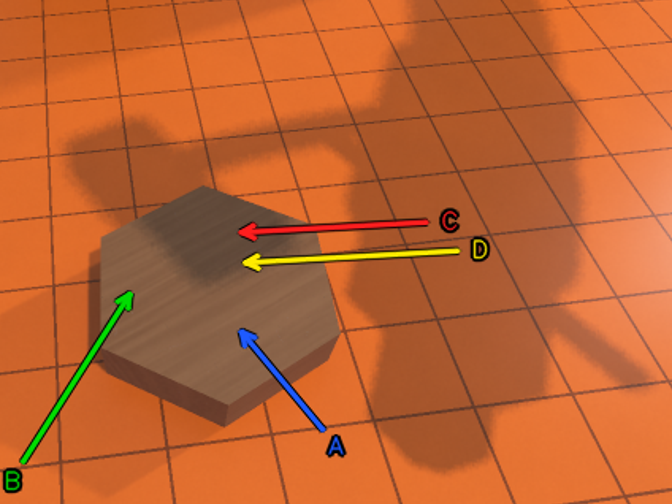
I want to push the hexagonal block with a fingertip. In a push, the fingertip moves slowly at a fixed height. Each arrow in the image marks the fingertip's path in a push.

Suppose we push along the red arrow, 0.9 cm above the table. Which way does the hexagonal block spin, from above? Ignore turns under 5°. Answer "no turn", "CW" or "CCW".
CCW
